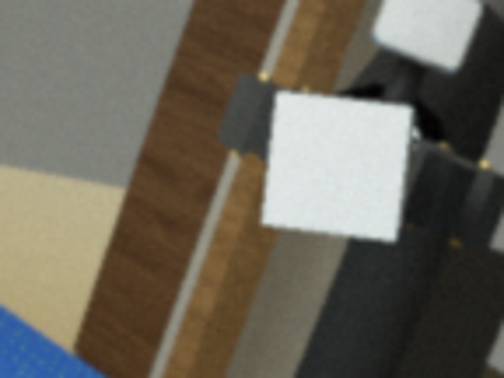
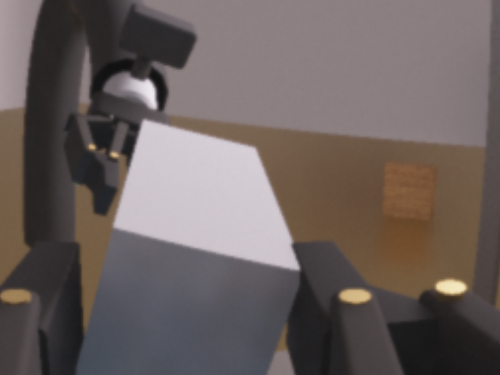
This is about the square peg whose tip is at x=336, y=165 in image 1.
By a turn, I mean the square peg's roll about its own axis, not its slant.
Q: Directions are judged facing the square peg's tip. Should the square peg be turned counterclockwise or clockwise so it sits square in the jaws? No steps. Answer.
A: Clockwise
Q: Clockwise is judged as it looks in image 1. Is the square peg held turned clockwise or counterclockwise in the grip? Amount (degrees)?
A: Counterclockwise, 15°
